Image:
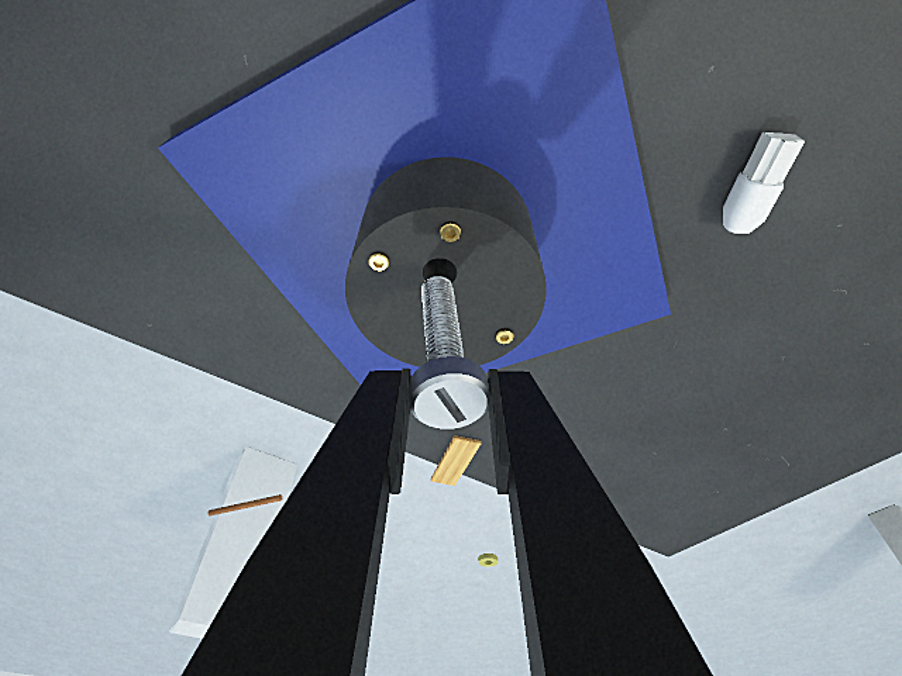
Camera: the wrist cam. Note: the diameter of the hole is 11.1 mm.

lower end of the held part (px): [436, 288]
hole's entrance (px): [439, 273]
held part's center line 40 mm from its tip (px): [448, 383]
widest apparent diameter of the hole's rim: 35 px
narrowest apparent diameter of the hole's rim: 29 px
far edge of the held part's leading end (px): [436, 301]
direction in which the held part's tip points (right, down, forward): [-0.09, -0.65, 0.75]
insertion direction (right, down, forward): [0.00, -0.66, 0.75]
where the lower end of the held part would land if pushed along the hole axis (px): [437, 273]

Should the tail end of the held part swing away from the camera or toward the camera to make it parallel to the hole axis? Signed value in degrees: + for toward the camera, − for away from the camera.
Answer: -1

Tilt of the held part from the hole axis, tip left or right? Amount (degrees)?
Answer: left, 5 deg

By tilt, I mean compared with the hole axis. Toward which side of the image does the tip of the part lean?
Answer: Left
